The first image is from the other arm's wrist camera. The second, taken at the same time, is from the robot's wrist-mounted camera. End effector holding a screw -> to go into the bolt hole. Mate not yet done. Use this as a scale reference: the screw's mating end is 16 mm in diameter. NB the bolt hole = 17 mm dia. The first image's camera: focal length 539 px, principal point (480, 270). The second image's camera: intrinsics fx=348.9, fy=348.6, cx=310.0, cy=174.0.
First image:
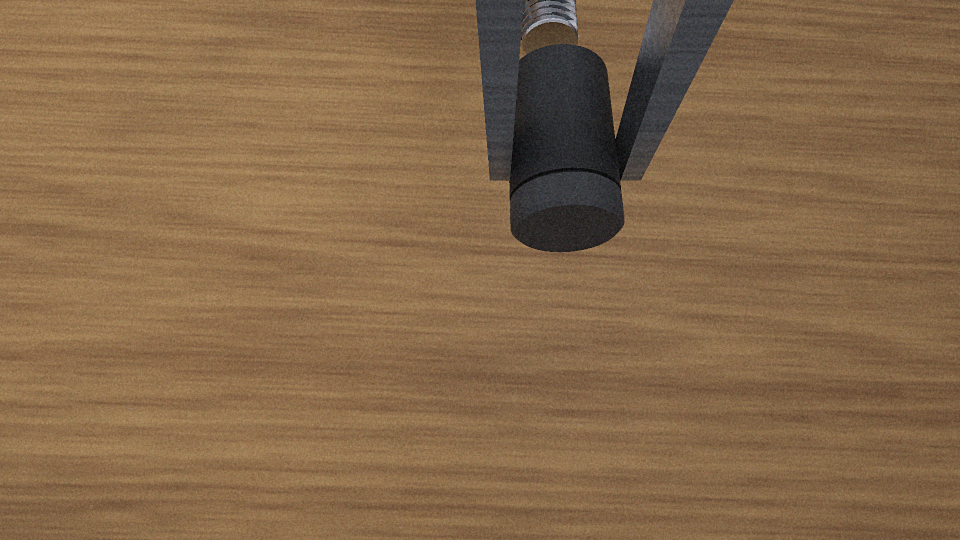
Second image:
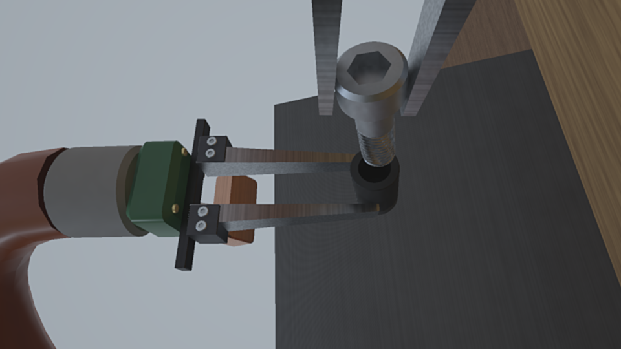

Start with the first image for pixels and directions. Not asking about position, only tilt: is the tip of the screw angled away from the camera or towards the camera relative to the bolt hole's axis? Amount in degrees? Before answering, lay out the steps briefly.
Tip at (549, 43)
10 mm back along its center line: (548, 15)
If it were straight, that would be at (548, 15)
The difference has a component of 0.7 px towards the camera
At about 2.9 px/mm, that's 0.7 / 2.9 = 0.2 mm
Its tail end leans asin(0.2 / 10) = 1° that way, so its tip points away from the camera
Final answer: 1° away
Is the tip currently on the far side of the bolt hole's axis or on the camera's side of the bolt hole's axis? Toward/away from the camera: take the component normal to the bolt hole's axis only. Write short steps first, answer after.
The first image: tip at (549, 43), bolt hole at (556, 81)
The second image: tip at (378, 152), bolt hole at (374, 167)
Let g be the gap along the axis, d the offset away from the first image's camera, and s the offset to the right in the first image
s ≈ -1.1 mm
In the first image it looks 10.1 mm out along the axis: 0.75 g - 0.66 d = 10.1
In the second image it looks 2.6 mm across the axis (right is positive): 0.98 d - 0.18 s = 2.6
Solving: g = 15.6 mm, d = 2.5 mm
Final answer: Far side
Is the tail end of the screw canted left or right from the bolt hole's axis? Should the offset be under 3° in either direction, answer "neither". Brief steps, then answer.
Tip at (549, 43)
10 mm back along its center line: (548, 15)
If it were straight, that would be at (548, 15)
The difference has a component of 0.1 px right
At about 3.63 px/mm, that's 0.1 / 3.63 = 0.0 mm
Its tail end leans asin(0.0 / 10) = 0° that way
Final answer: neither
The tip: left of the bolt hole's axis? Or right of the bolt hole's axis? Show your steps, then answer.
Tip at (549, 43), bolt hole at (556, 81)
Gap along the axis ≈ 15.6 mm
Pushed straight in, it lands at (552, 88)
Its miss has a component of 4.2 px left
Scale that way ≈ 3.91 px/mm
Offset = 4.2 / 3.91 = 1.1 mm
Final answer: Left
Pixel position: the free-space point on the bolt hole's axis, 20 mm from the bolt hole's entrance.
(552, 23)
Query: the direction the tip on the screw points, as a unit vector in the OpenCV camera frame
[0.00, 0.93, -0.37]
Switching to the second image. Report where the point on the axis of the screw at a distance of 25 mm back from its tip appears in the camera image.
(375, 125)
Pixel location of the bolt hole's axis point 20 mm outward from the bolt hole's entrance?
(372, 150)
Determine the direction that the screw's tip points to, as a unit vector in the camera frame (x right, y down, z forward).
[0.22, 0.39, 0.89]
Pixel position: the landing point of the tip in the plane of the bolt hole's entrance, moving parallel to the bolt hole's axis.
(379, 166)
